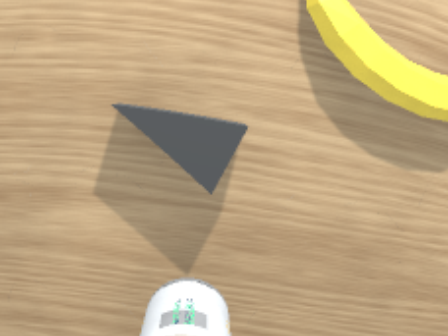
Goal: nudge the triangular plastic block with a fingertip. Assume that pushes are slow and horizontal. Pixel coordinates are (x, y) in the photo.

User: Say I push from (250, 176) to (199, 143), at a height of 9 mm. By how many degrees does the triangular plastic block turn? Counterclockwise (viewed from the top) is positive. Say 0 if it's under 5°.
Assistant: 0
